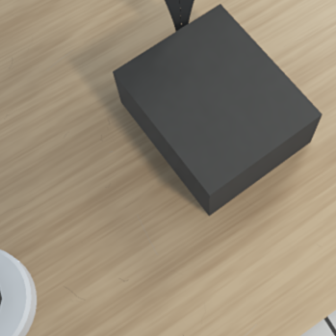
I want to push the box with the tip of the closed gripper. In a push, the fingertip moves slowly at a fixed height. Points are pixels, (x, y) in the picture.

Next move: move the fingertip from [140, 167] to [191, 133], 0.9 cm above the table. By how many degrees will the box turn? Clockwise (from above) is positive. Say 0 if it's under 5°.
0
